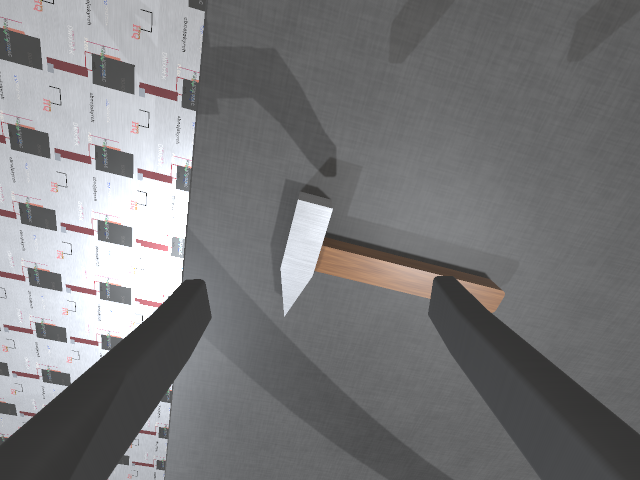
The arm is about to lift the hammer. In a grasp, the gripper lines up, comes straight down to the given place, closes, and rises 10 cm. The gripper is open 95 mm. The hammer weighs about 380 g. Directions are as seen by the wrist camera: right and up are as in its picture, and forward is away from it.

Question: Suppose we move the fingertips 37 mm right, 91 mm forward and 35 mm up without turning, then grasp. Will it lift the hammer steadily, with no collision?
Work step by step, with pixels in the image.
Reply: Open fingertips: [306, 227] and [434, 225]
Their height above the table: 11 mm
Way in: a finger hits the hammer at [303, 219].
Answer: No.

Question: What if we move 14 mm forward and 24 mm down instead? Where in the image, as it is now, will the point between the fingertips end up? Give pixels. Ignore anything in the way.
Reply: [319, 344]

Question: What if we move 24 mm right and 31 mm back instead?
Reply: [393, 318]

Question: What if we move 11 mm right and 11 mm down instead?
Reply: [344, 324]

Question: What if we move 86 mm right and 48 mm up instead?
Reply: [520, 185]

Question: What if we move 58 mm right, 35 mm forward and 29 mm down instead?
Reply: [425, 338]

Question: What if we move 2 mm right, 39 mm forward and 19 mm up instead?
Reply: [322, 251]

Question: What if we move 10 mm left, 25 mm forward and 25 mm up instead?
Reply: [300, 240]
